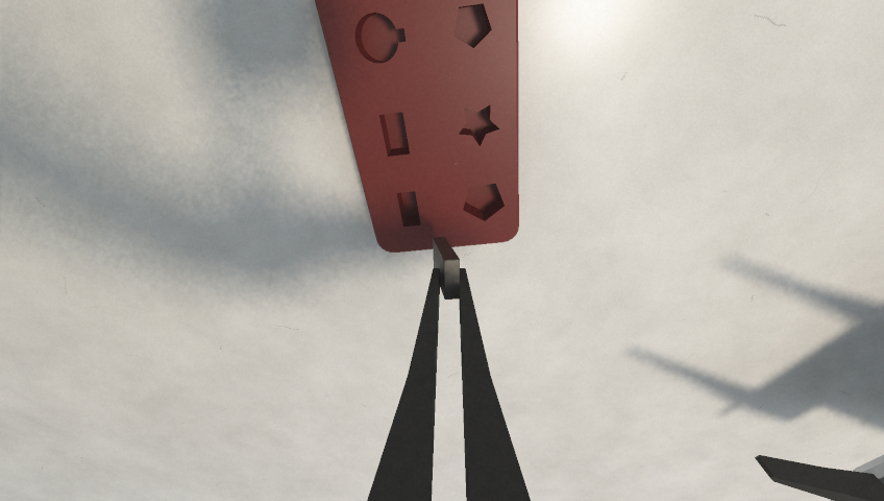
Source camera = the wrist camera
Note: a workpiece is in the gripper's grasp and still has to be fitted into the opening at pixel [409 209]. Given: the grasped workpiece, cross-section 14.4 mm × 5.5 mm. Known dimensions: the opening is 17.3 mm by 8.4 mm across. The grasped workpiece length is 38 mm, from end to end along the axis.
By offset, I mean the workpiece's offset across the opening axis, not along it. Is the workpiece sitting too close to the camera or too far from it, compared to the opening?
Too far

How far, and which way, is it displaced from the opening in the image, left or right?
15.8 mm right

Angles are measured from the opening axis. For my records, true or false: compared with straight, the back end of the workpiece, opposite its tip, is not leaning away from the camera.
True

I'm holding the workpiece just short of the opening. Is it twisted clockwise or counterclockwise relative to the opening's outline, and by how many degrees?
Clockwise, 6 degrees.

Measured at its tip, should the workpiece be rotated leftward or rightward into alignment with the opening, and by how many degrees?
Rightward, 5°
